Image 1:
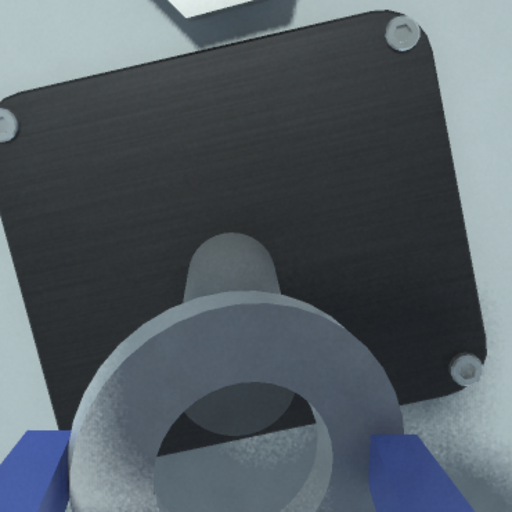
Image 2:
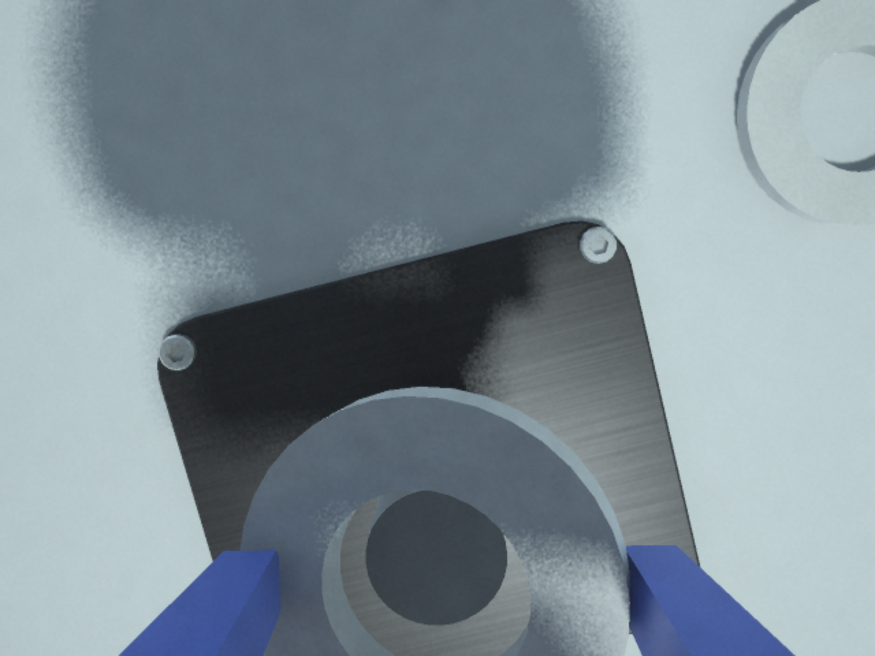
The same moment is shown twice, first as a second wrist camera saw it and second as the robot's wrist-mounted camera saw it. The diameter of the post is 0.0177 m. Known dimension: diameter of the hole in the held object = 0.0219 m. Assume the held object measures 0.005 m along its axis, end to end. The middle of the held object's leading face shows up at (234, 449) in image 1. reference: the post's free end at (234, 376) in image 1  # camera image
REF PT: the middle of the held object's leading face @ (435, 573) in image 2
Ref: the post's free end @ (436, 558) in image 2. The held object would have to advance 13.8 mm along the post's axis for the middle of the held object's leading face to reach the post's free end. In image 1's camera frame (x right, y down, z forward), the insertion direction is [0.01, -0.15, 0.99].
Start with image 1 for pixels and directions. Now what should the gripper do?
Tilt the held object's rear end 13.7° left, pivoting on its leading end. Shift the held object 4 mm to the near side. Then guide it straight on.
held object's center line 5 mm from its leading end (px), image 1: (244, 469)
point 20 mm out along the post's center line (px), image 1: (236, 443)
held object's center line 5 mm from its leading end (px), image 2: (423, 593)
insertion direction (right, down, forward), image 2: [0.01, -0.11, 0.99]
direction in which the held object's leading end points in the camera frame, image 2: [0.24, -0.11, 0.96]
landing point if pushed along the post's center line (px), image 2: (436, 527)
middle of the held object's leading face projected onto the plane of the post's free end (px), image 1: (233, 402)
